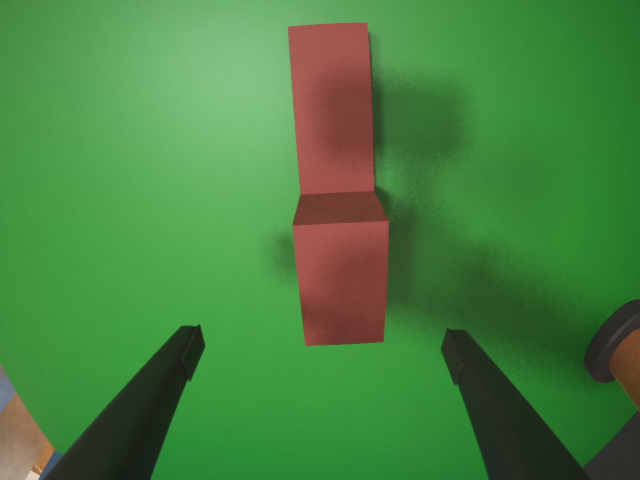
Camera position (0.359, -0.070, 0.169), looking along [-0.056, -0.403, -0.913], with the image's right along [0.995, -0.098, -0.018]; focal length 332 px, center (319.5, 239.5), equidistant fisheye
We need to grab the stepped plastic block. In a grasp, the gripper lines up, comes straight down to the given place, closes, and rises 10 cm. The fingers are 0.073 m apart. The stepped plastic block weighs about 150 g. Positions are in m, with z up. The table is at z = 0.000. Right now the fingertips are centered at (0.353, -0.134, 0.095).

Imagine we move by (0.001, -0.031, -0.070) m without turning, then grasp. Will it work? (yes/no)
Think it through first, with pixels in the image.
Open fingertips: (262, 293) and (401, 295)
Their height above the table: 0.025 m
Way in: clear.
The fingers overlap it by 0.033 m from their tips.
Width at the pads: 0.035 m
Once gripped, the pads press on it head-on.
Weight: about 150 g
Center of mass: (338, 214), 0.045 m horizontally from the middle of where it's gripped
The pads can hold that.
Answer: yes

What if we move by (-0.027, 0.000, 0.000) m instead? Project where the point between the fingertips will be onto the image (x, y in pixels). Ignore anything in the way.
(235, 344)

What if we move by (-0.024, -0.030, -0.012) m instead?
(266, 379)

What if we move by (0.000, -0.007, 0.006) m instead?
(325, 372)

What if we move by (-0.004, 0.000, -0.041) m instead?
(314, 273)

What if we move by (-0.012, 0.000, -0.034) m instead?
(292, 283)

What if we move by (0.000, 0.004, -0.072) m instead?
(323, 231)

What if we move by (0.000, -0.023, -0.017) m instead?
(329, 357)

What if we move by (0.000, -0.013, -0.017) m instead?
(327, 337)
